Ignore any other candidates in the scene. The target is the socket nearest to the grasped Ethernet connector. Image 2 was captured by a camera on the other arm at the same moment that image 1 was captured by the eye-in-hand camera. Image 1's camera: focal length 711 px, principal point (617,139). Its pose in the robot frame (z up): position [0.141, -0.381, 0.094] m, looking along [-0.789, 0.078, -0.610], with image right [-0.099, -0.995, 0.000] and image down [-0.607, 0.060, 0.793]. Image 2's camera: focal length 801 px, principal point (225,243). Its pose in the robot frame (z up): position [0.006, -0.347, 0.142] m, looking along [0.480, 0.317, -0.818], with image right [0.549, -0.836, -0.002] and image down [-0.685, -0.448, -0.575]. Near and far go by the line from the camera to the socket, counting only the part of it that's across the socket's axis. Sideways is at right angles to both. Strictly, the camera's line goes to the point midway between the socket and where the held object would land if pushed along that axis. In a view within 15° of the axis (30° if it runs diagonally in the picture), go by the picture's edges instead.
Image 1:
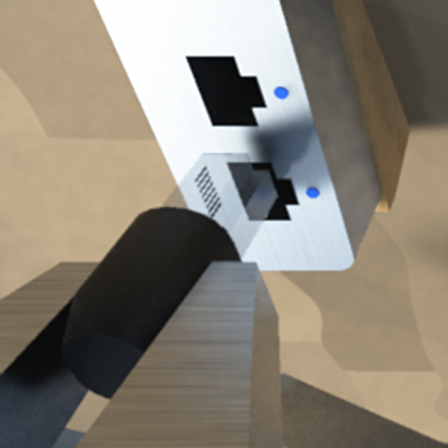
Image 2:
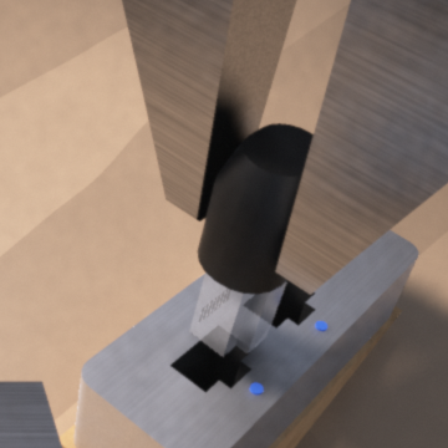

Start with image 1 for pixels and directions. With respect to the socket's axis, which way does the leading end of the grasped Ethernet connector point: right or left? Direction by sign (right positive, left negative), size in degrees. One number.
-1
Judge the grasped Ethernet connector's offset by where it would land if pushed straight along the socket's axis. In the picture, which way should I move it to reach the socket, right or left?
right
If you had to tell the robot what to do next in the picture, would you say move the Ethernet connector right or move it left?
I'd say move it right.
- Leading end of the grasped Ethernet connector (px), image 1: (237,182)
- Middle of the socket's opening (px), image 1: (259,192)
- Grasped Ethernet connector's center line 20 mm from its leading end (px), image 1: (173,278)
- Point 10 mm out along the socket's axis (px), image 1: (232,234)
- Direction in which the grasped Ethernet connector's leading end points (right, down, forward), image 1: [-0.03, -0.57, 0.82]
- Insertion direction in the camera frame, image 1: [0.00, -0.57, 0.82]
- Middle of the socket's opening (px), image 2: (212,357)
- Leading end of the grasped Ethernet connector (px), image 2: (228,325)
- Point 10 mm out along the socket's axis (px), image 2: (224,312)
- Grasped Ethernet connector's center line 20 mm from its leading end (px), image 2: (259,230)
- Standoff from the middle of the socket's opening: 3 mm
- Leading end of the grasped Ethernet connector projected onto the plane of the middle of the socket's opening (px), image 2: (225,339)
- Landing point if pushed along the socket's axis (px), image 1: (246,170)
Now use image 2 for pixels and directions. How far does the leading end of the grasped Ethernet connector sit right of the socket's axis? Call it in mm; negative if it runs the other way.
1
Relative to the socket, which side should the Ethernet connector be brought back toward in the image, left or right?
Left
